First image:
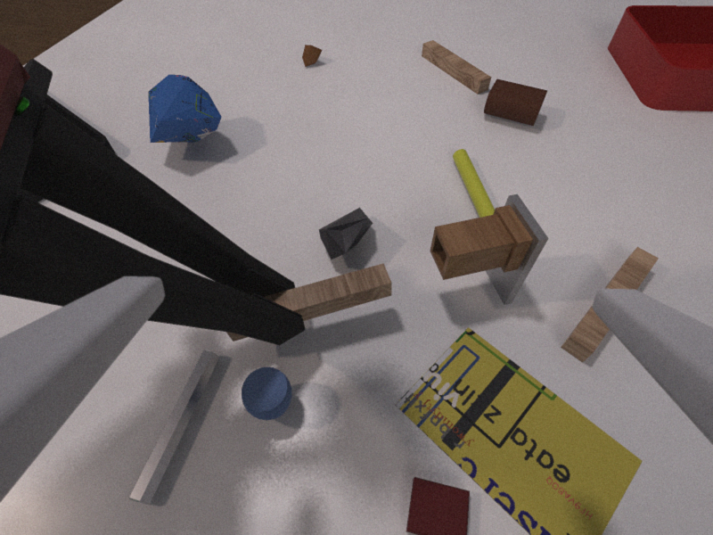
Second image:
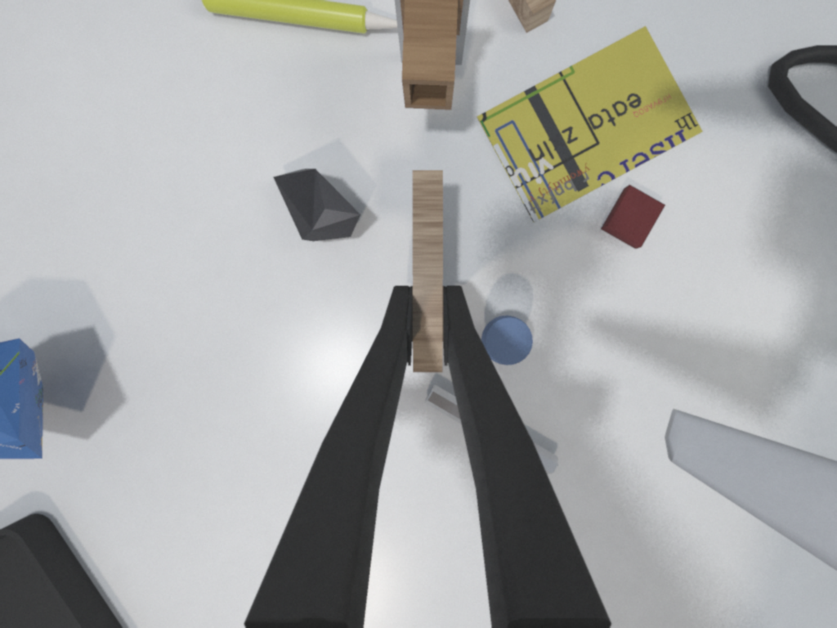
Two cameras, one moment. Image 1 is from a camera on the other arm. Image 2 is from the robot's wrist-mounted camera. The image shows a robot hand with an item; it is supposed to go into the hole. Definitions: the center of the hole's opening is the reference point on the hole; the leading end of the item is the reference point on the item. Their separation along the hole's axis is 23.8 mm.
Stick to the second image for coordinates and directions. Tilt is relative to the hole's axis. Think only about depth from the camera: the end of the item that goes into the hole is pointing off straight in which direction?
Toward the camera
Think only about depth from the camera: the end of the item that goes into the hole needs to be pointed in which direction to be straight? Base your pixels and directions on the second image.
Away from the camera
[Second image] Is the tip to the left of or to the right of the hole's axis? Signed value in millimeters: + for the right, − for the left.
1.0
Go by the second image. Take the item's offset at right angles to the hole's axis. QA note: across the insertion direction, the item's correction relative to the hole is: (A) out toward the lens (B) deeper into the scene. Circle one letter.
A
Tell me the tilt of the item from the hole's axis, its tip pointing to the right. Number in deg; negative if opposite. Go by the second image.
-2
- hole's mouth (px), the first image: (439, 253)
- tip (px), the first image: (387, 279)
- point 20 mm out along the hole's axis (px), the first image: (396, 262)
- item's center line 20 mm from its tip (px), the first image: (345, 291)
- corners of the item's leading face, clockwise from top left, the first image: (383, 263), (391, 282), (391, 295), (383, 276)
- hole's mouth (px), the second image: (428, 95)
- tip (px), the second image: (427, 174)
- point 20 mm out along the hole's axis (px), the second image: (425, 152)
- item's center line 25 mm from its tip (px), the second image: (427, 241)
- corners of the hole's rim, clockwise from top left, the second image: (409, 84), (447, 85), (445, 106), (410, 104)
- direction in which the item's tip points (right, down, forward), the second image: [0.00, -1.00, -0.05]
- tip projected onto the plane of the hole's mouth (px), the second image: (430, 111)
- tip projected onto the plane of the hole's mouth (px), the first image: (436, 268)
